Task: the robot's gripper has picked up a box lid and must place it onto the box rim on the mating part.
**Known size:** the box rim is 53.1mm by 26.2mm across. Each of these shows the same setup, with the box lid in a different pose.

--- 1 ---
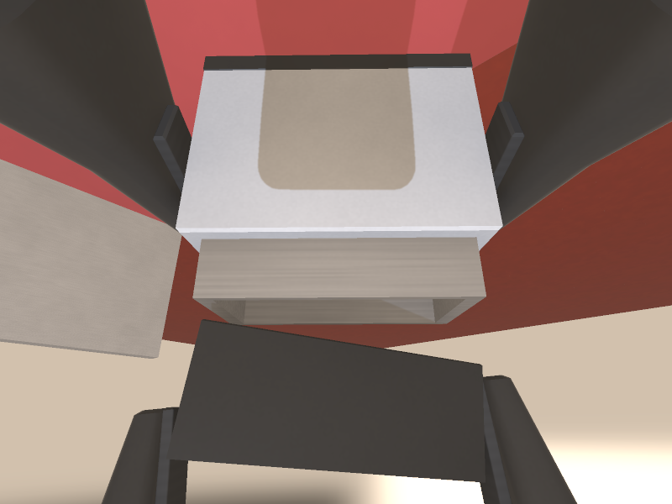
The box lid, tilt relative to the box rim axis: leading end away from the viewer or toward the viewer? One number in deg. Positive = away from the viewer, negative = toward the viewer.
-1

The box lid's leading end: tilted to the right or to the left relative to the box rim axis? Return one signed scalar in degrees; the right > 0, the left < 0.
7

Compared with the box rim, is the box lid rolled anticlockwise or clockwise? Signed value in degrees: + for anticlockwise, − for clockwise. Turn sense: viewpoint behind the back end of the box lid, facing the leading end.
-18

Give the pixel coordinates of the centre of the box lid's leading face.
[333, 348]

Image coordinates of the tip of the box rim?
[339, 313]

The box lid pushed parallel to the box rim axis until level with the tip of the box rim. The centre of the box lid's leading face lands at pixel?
[333, 321]

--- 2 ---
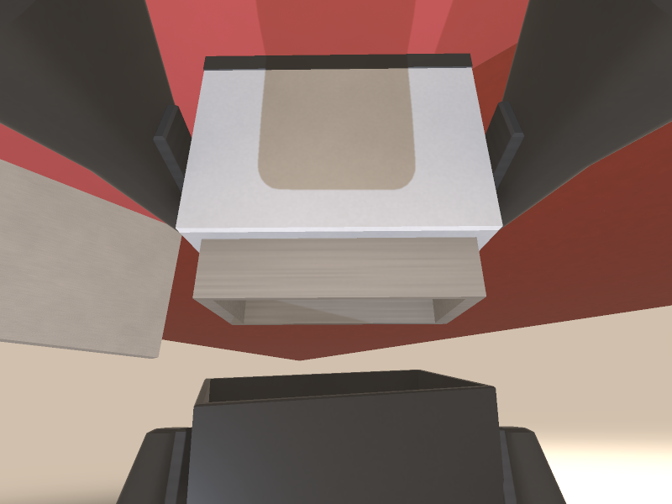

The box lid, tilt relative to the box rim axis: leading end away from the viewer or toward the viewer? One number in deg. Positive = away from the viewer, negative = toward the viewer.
-10

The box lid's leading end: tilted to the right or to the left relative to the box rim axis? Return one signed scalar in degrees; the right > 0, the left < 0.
0

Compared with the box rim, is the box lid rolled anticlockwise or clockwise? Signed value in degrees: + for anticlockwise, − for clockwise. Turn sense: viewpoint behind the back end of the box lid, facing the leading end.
-17

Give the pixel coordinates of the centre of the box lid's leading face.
[338, 382]

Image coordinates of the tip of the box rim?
[339, 313]

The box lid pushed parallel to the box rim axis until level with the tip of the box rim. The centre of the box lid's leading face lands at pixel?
[338, 320]

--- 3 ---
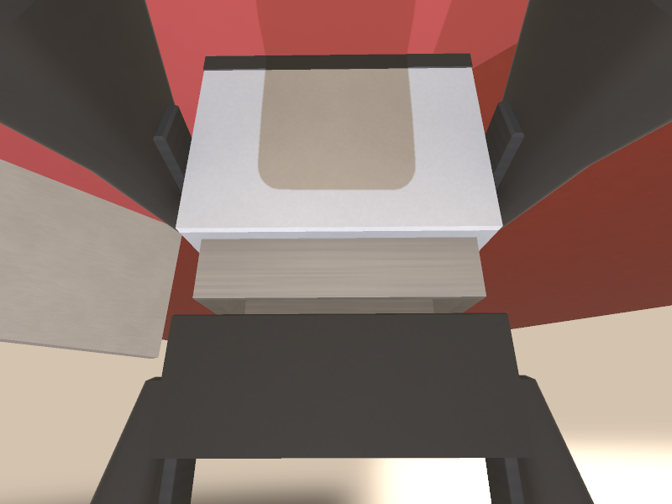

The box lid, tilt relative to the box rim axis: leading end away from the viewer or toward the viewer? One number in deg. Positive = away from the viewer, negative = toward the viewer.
0

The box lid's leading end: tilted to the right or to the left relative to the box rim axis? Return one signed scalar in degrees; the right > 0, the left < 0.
0

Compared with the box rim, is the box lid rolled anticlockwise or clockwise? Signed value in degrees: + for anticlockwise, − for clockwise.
0

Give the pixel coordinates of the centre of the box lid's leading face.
[339, 329]

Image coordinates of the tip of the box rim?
[339, 313]

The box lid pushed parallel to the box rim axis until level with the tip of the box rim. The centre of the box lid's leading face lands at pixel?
[339, 313]

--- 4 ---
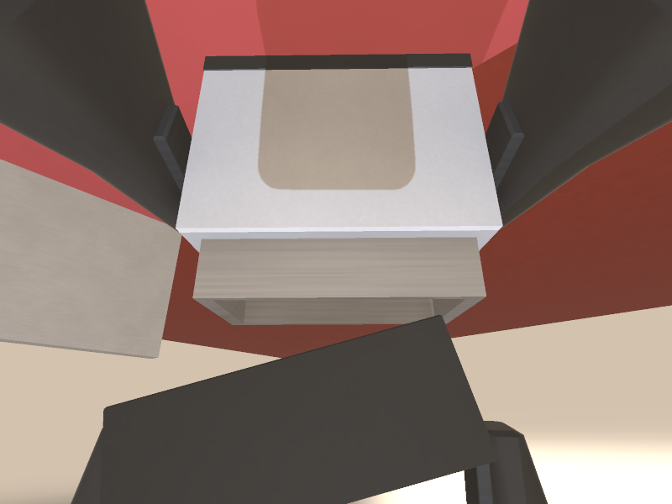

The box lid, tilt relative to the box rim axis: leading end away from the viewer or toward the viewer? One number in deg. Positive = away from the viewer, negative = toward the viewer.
6

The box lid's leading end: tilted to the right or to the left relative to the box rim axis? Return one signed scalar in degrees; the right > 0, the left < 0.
-14

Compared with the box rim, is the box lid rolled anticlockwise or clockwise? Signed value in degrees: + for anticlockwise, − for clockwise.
5

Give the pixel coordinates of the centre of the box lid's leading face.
[293, 372]

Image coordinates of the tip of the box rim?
[339, 313]

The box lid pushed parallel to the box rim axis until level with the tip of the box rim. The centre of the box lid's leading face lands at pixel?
[295, 313]

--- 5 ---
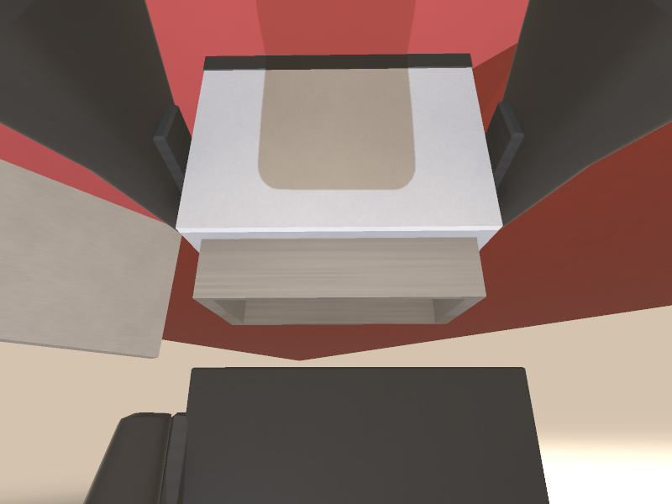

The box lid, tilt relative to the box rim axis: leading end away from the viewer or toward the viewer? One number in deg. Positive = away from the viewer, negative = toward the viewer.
-2

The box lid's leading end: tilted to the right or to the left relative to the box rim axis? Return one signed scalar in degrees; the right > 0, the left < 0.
0

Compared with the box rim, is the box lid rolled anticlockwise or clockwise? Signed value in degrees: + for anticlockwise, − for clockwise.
-11

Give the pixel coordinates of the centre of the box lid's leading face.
[351, 370]

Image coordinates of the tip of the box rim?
[339, 313]

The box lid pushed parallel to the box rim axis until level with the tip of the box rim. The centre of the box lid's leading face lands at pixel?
[350, 314]

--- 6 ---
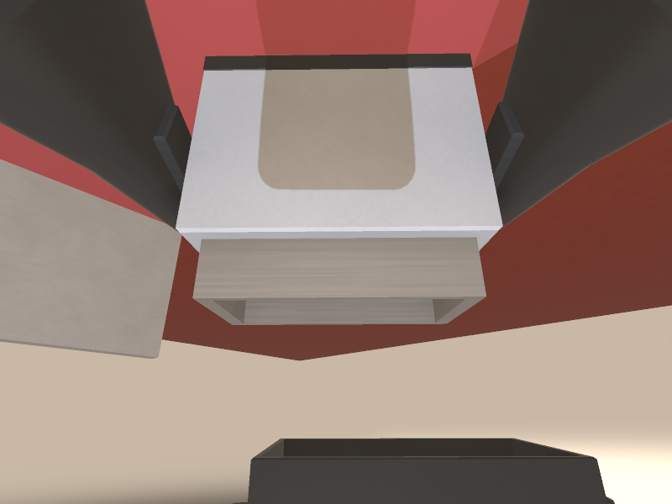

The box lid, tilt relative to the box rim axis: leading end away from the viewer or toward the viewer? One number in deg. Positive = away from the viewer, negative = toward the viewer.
0

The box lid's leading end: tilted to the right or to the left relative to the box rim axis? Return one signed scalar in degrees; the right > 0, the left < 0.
0

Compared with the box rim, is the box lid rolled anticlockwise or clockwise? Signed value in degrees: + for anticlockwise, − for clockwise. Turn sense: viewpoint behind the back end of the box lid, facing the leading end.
0

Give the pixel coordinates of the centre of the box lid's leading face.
[407, 445]

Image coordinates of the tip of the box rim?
[339, 313]

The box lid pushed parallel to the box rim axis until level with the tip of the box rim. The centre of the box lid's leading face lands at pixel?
[398, 319]

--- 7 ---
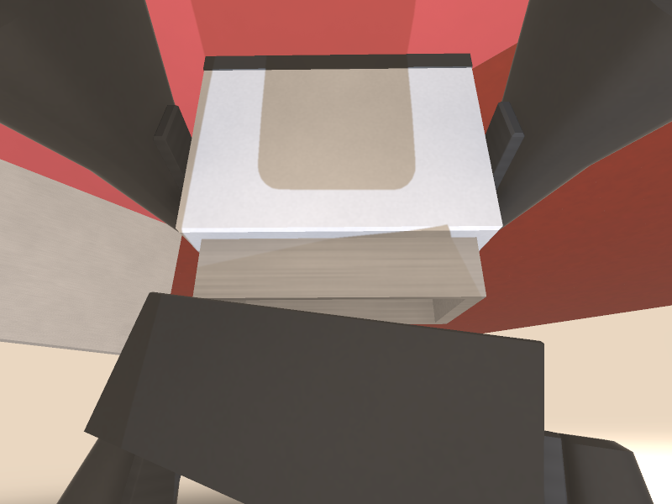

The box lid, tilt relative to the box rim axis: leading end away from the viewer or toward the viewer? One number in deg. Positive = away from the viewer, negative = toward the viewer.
2

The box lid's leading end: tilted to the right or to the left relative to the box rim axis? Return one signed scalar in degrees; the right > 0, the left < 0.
14

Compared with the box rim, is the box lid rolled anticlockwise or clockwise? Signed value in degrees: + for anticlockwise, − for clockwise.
23

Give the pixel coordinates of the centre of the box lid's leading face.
[337, 339]

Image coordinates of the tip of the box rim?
[339, 313]

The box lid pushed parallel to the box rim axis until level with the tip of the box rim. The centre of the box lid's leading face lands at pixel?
[337, 293]

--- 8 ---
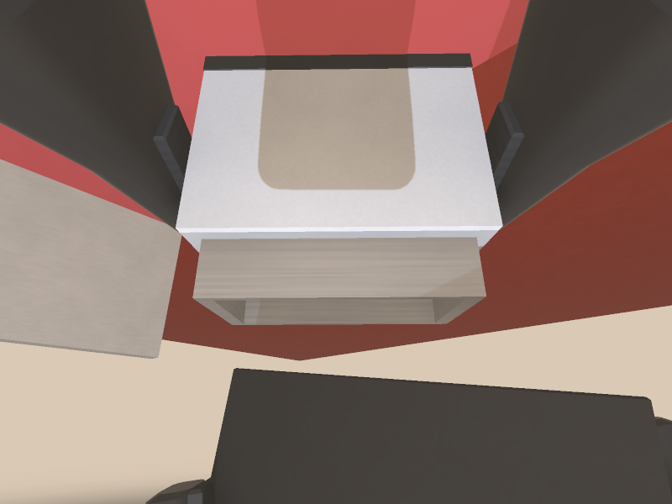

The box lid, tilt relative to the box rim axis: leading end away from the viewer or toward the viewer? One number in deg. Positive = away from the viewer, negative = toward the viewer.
2

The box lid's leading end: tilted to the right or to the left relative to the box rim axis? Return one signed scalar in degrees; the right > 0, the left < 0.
6

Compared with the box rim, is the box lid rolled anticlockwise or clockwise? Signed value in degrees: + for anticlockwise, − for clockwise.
30

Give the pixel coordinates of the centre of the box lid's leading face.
[417, 388]

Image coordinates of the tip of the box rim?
[339, 313]

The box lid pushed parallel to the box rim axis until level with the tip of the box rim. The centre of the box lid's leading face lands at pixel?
[410, 300]
